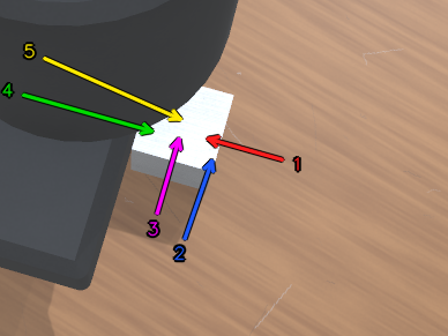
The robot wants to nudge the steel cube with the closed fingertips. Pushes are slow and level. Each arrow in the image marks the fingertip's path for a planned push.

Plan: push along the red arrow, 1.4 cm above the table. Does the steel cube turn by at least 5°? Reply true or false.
false
